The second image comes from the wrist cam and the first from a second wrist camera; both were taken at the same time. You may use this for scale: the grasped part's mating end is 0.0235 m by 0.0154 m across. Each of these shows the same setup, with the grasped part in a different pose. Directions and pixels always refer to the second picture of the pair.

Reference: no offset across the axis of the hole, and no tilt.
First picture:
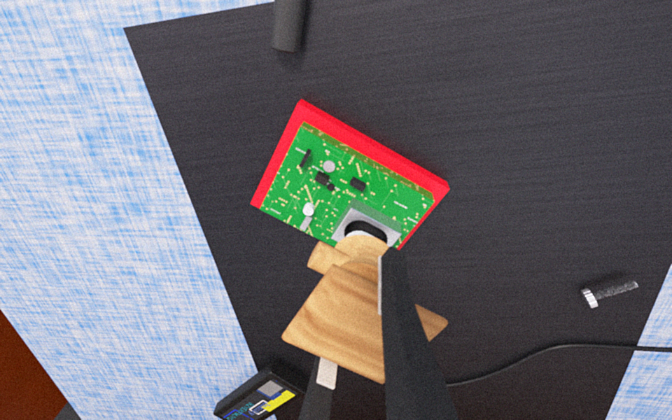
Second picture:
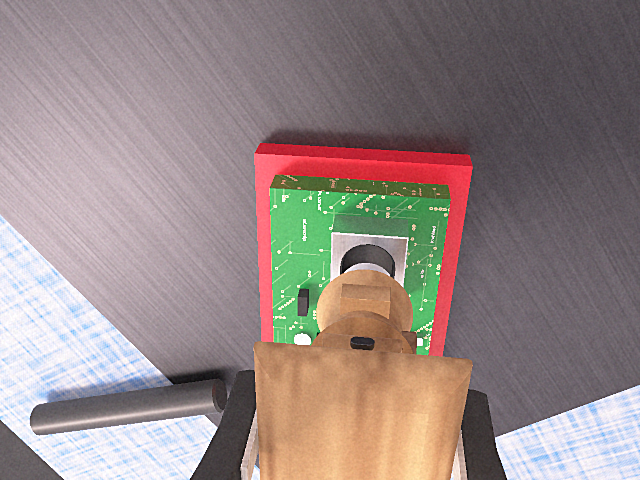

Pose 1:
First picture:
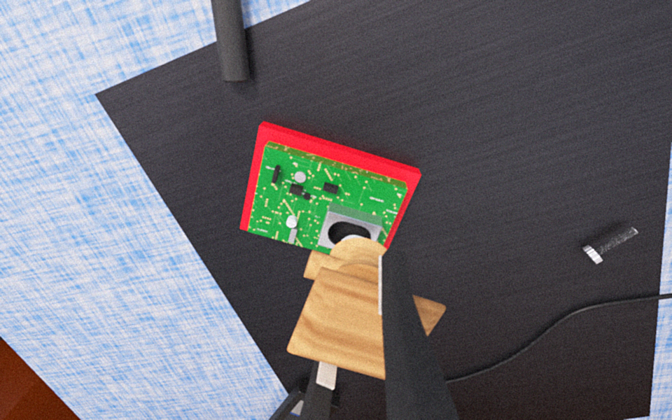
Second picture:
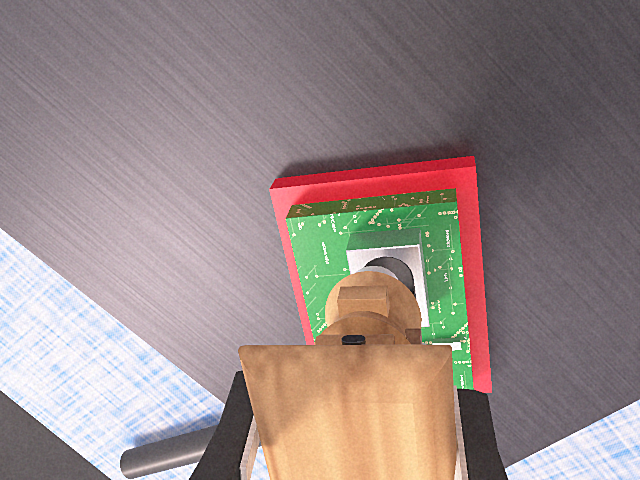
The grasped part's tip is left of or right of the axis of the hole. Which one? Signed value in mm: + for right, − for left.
-3.4
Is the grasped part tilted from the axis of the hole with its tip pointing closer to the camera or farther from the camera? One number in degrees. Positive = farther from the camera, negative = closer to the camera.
0.1
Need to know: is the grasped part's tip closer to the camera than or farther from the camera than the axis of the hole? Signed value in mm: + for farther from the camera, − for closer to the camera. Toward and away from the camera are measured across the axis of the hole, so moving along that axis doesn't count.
-5.2
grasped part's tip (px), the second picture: (376, 298)
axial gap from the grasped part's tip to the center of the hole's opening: 13.0 mm

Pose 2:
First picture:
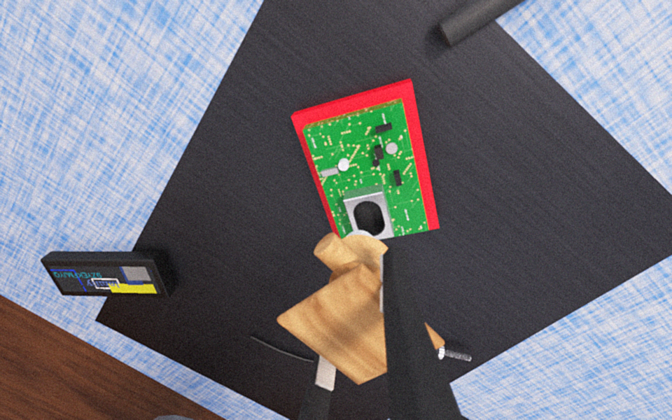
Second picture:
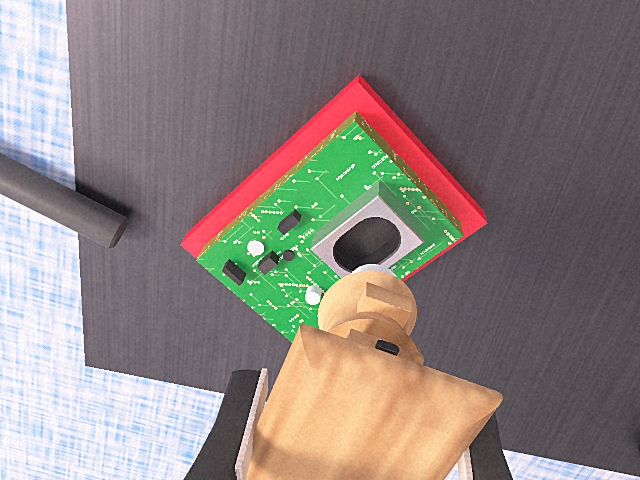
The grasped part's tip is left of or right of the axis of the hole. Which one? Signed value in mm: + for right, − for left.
1.6
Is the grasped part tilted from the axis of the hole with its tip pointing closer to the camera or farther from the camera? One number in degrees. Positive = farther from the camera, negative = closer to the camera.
0.0
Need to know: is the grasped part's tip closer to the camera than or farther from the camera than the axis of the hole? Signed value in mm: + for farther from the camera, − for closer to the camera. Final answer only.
1.1
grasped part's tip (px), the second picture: (368, 294)
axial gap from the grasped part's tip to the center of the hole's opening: 26.2 mm

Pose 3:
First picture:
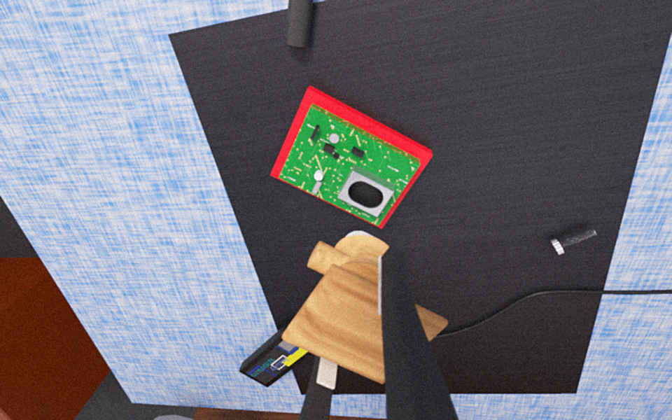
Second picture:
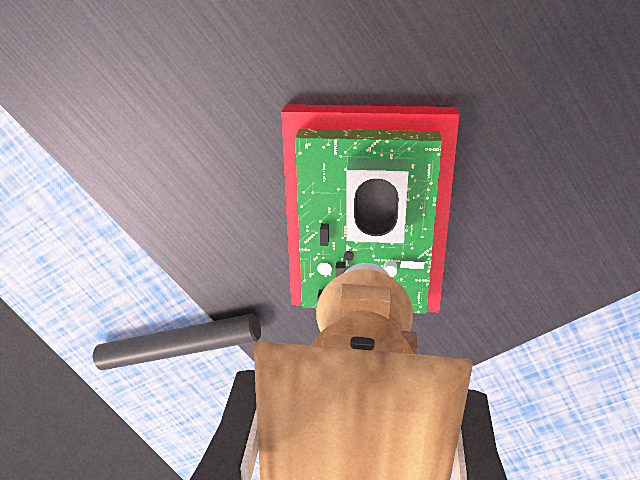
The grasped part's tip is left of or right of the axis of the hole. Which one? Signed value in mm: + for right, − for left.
-1.6
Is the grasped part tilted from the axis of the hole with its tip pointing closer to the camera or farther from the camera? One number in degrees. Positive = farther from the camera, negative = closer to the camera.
0.0
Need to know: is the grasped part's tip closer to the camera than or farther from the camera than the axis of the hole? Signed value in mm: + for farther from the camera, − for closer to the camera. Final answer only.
-1.0
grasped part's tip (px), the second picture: (365, 294)
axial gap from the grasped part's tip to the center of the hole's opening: 58.8 mm

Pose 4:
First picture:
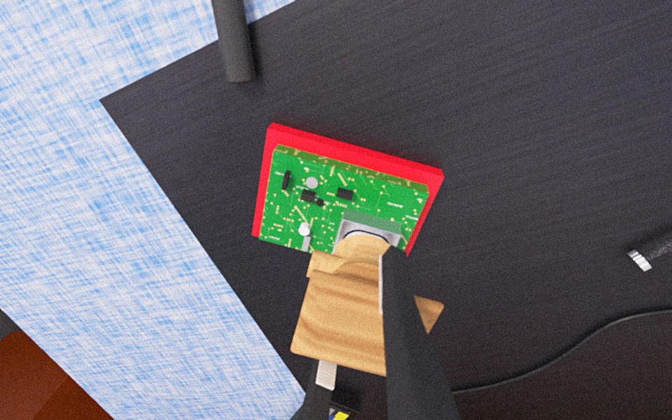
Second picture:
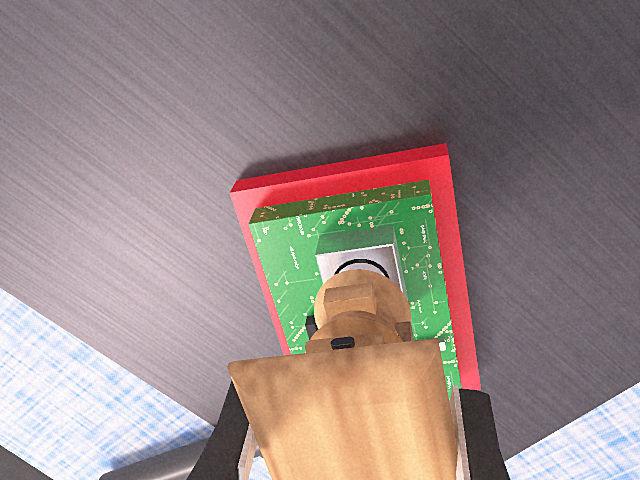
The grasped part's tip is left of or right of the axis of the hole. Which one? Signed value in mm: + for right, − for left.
0.0
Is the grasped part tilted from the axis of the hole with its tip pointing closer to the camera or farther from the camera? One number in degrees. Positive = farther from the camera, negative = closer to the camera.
-0.1
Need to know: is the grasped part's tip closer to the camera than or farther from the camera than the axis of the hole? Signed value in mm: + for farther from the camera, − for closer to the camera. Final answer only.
0.0
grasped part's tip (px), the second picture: (363, 294)
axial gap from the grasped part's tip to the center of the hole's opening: 0.2 mm
